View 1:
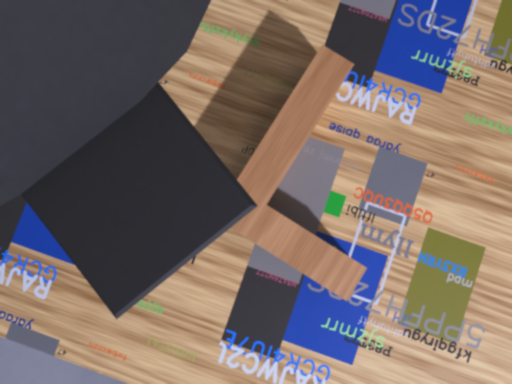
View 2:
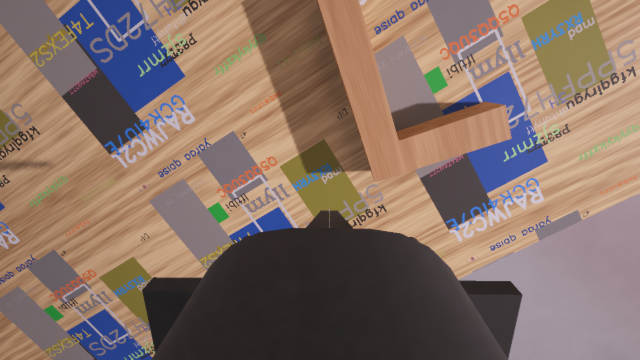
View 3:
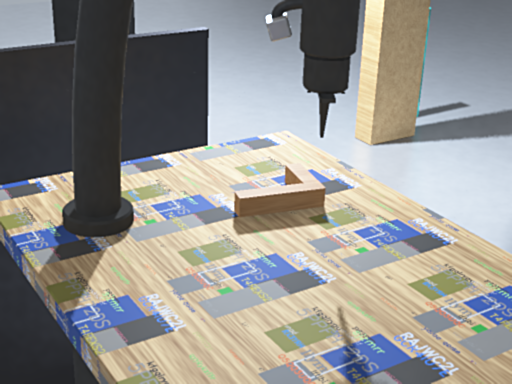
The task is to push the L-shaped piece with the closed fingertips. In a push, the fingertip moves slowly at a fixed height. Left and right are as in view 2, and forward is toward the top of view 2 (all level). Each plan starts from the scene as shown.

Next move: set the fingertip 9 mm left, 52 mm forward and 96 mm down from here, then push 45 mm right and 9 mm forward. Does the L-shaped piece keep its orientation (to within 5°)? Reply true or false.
false

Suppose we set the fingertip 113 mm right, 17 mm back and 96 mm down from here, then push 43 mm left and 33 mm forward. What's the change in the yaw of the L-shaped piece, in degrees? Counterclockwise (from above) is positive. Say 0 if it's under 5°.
0

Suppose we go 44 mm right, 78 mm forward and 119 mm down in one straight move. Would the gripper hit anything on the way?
Yes

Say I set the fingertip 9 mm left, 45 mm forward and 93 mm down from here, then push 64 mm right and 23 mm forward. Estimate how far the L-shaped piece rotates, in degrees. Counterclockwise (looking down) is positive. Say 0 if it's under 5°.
-37

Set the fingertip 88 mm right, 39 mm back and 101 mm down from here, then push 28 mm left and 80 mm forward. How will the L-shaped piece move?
It slides, and turns counterclockwise by about 10° (seen from above).

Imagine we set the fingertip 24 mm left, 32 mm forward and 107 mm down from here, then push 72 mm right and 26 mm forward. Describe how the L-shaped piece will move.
It slides, and turns clockwise by about 30° (seen from above).

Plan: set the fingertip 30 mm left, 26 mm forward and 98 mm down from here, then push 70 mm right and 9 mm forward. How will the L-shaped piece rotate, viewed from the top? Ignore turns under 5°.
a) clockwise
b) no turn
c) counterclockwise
b

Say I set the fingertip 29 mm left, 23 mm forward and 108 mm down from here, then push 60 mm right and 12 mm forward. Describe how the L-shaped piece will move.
It slides along with almost no turn.

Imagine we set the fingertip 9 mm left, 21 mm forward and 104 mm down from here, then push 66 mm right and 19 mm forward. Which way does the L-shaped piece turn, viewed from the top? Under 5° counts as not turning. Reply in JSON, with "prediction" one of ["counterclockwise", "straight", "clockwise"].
{"prediction": "straight"}
